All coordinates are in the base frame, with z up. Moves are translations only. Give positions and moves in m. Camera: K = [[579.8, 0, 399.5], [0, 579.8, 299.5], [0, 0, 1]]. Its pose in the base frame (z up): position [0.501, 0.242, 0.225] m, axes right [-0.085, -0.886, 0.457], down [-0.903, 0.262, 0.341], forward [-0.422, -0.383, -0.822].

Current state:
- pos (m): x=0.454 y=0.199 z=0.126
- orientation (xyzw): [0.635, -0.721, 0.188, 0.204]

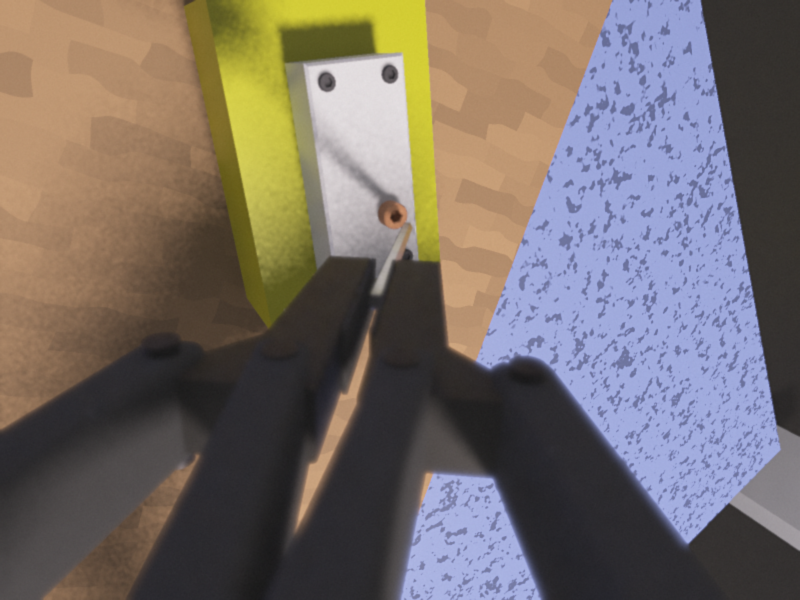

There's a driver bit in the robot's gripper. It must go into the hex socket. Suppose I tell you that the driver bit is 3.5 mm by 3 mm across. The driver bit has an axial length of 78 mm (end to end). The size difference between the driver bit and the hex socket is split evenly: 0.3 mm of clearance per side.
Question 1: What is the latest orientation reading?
[0.635, -0.721, 0.188, 0.204]
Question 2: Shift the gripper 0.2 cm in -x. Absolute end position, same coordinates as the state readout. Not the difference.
x=0.452 y=0.199 z=0.126
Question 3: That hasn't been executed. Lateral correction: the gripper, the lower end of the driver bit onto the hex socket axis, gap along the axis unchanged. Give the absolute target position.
x=0.456 y=0.199 z=0.126
